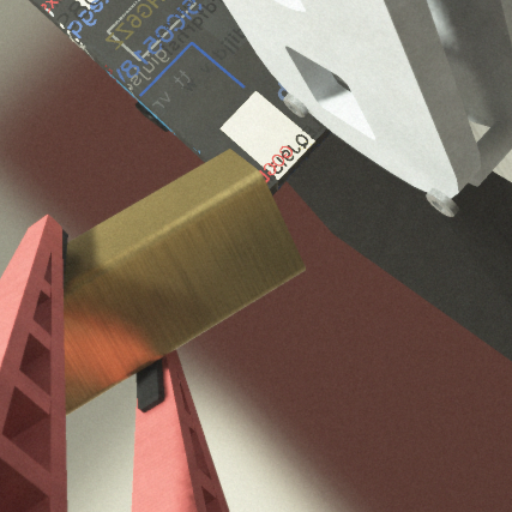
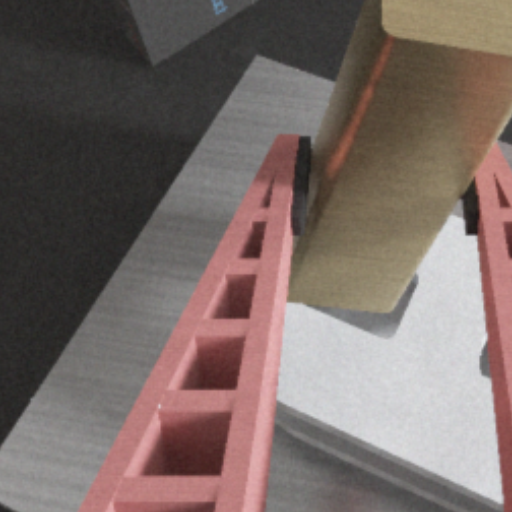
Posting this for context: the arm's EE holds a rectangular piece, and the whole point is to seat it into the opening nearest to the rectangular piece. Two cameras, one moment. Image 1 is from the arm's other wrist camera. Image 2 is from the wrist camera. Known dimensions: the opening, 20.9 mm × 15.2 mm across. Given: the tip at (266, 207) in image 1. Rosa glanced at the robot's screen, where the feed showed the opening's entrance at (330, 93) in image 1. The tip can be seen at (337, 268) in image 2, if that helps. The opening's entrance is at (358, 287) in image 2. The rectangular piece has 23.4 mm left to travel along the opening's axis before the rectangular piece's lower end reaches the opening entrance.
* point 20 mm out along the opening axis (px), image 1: (254, 173)
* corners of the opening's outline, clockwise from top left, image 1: (282, 42), (345, 79), (378, 142), (318, 104)
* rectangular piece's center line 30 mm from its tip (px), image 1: (113, 298)
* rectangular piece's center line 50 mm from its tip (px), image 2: (417, 100)
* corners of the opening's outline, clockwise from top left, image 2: (328, 236), (422, 274), (391, 342), (294, 301)
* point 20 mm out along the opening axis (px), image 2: (353, 242)
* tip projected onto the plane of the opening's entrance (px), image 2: (346, 319)
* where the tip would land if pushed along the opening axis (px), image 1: (358, 109)

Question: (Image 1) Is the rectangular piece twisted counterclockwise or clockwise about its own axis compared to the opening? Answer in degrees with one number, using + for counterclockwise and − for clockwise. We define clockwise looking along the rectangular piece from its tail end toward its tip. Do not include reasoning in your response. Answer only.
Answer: +24.2

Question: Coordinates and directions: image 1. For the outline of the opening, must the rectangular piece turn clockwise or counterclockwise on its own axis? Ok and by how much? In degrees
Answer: clockwise, 24.2°

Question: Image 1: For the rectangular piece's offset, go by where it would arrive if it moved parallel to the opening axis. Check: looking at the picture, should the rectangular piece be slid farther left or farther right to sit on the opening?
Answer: Farther left

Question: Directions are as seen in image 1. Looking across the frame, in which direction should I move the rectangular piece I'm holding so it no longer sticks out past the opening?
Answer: To the left.

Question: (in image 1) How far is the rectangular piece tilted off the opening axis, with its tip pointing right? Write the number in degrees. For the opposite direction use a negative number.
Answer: +15.5

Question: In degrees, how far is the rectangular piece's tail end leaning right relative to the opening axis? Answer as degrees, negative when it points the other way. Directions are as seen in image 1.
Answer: -15.5

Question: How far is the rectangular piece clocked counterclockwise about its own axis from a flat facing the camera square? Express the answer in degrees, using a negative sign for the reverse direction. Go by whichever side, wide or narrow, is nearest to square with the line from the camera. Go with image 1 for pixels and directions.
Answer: -30.8

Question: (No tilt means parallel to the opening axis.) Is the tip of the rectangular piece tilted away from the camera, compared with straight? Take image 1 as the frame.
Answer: Yes

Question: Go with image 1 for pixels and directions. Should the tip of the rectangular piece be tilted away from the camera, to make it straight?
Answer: No

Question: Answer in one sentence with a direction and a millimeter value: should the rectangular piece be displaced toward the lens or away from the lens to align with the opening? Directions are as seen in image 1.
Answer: It should be displaced 4.2 mm away from the lens.

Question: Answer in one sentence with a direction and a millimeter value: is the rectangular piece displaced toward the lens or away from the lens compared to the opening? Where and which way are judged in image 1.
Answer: It is displaced 4.2 mm toward the lens.

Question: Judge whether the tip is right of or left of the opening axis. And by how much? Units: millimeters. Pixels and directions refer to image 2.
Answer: left, 3.4 mm
